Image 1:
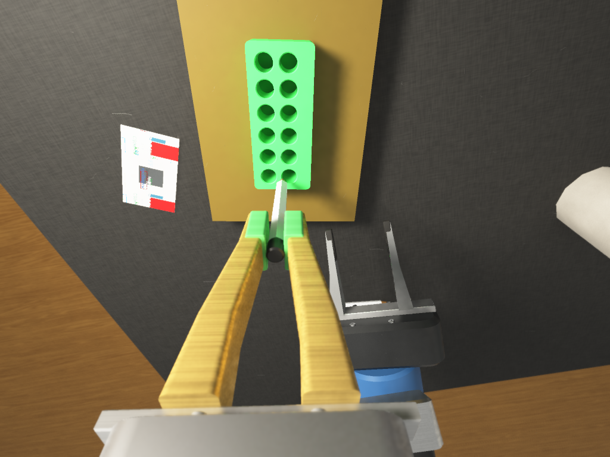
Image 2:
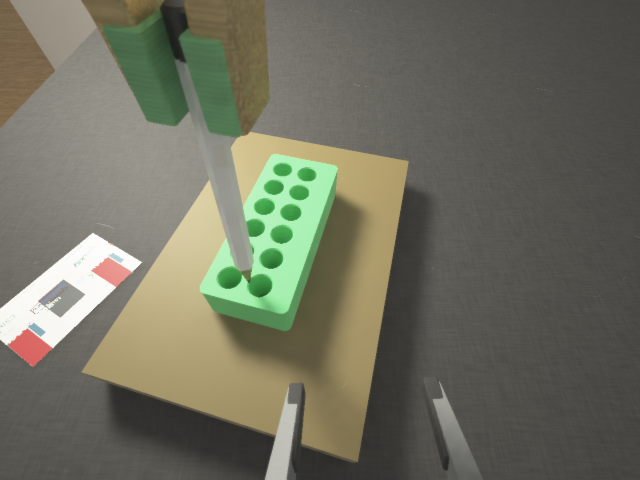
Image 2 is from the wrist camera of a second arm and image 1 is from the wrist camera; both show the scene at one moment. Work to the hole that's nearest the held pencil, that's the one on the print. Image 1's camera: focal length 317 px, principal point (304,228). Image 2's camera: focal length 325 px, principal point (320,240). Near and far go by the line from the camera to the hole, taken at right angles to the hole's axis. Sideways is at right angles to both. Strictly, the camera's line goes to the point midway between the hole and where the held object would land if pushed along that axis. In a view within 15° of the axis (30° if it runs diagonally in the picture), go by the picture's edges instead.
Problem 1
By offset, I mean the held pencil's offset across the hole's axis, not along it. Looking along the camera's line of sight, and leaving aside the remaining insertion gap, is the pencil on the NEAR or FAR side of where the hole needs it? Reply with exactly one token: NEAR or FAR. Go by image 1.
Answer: FAR
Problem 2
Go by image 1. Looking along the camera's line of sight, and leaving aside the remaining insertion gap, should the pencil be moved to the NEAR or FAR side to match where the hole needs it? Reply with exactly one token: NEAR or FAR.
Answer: NEAR
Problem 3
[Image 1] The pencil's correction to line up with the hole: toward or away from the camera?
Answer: Toward
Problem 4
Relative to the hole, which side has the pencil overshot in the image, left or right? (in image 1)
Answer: Left
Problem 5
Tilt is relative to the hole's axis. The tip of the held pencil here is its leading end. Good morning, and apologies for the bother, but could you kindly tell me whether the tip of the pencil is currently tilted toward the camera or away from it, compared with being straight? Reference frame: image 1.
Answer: Away
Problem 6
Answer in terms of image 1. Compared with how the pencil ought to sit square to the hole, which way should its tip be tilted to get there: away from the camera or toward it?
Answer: Toward it
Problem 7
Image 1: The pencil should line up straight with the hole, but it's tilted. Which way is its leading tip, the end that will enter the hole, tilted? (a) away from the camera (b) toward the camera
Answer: a
